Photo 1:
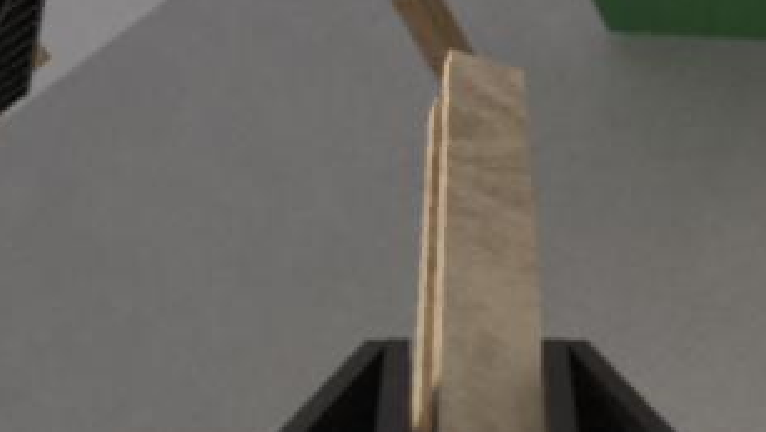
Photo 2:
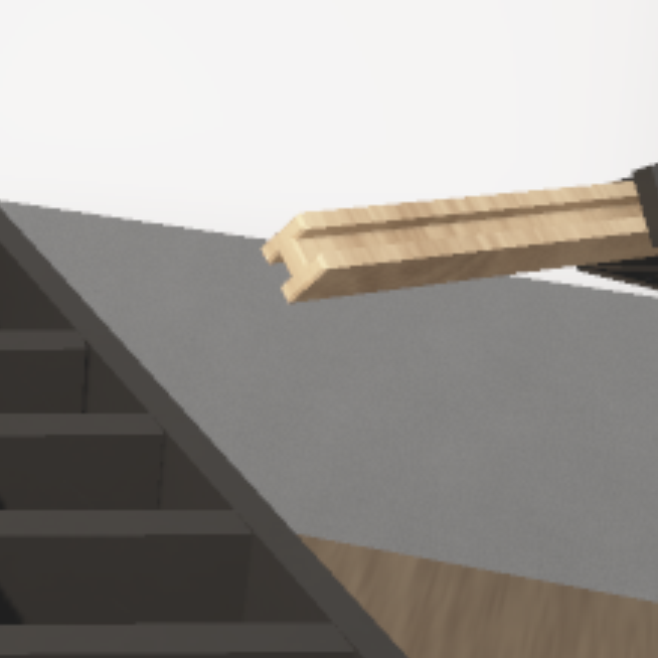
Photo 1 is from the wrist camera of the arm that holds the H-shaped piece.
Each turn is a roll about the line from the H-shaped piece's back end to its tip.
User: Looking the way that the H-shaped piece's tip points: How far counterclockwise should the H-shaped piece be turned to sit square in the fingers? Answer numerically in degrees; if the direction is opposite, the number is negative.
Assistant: 17
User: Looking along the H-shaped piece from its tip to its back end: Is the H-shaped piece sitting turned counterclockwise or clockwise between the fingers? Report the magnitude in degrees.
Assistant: counterclockwise, 17°
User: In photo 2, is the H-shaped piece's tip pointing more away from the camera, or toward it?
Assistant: toward
